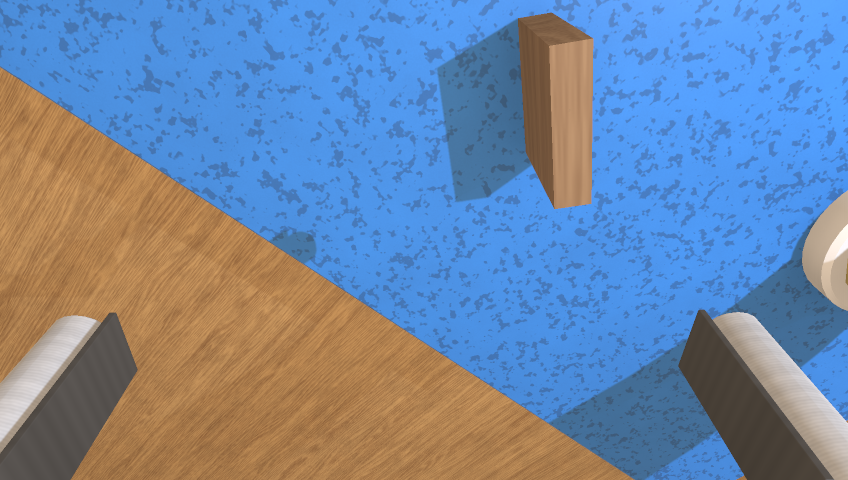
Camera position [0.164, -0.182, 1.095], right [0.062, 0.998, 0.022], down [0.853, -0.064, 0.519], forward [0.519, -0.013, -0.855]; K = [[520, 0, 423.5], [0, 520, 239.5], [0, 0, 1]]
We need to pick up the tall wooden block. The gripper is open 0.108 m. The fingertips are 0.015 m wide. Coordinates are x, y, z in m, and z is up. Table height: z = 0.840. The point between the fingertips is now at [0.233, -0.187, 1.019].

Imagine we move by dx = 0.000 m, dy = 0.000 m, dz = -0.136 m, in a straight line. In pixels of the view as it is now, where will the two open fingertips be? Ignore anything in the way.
[280, 116] and [539, 117]

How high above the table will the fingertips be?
0.044 m

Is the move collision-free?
No

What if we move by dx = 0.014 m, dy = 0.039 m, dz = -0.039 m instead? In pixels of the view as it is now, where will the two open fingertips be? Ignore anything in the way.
[358, 272] and [755, 271]

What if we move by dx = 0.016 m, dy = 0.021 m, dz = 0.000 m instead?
[255, 392] and [771, 388]

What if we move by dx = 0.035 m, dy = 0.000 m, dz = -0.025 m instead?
[218, 375] and [619, 372]

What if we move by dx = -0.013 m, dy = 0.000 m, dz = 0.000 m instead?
[101, 284] and [701, 282]

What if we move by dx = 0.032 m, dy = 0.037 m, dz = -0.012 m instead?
[351, 397] and [790, 393]
